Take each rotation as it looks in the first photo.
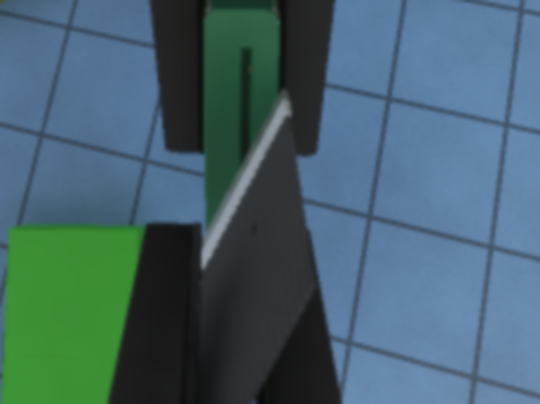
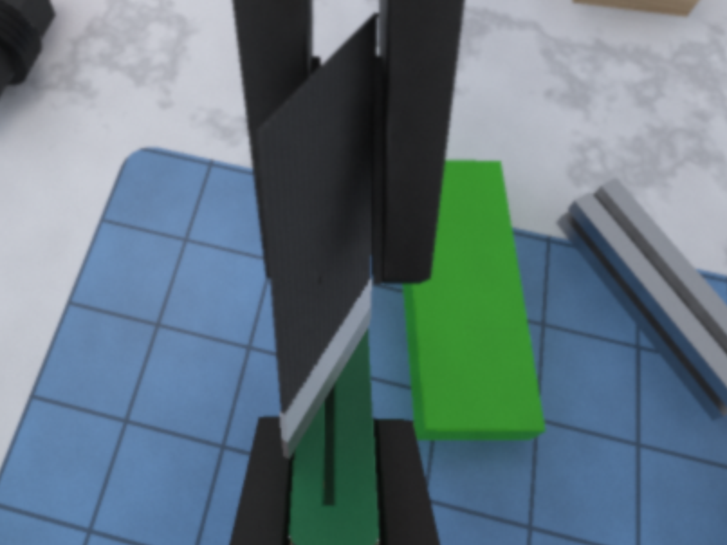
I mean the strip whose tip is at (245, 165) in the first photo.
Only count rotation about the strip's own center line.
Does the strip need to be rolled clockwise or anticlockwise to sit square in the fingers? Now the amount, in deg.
anticlockwise, 27°
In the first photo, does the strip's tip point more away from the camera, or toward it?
away
